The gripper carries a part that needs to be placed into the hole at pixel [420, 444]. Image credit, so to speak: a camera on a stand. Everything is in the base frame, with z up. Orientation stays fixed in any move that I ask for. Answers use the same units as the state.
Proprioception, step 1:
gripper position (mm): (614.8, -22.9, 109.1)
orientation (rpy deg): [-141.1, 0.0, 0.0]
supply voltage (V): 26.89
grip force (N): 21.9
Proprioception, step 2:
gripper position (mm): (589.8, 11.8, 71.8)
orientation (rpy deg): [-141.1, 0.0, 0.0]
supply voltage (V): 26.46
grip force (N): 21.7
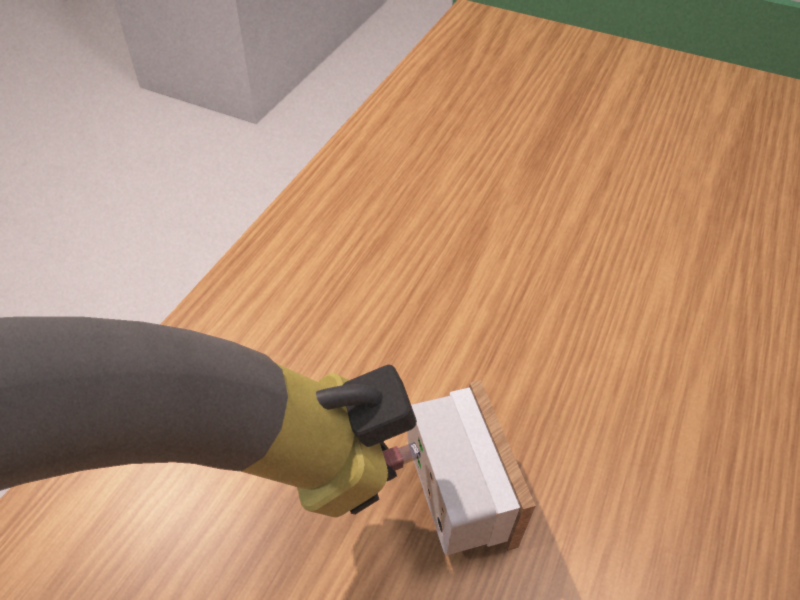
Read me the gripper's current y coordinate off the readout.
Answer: 11.8 mm
